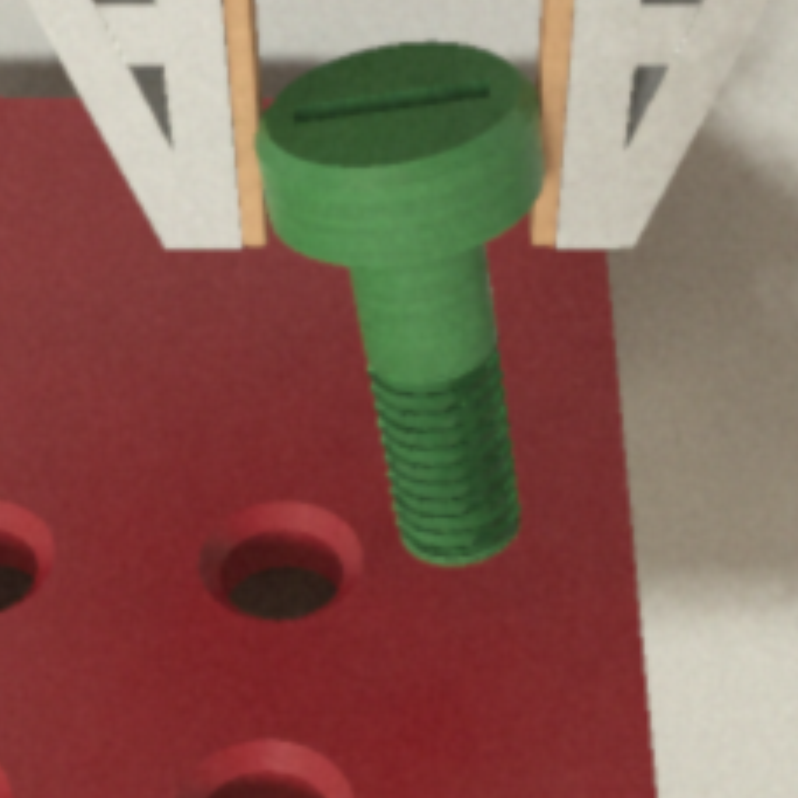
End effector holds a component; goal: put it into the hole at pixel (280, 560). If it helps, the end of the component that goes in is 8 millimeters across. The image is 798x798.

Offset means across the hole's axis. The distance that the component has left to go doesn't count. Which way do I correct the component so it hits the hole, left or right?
left
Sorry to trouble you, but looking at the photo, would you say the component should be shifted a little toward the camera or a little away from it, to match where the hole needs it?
away
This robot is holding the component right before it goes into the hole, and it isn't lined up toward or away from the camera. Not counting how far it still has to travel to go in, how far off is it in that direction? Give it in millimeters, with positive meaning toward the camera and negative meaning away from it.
+5.9 mm
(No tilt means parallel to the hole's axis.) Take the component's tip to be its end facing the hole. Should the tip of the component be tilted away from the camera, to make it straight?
Yes
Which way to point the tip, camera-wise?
Away from the camera.
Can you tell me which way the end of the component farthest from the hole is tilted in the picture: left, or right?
Left
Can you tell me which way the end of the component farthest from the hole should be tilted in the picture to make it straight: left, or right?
Right
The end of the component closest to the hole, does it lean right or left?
It leans right.
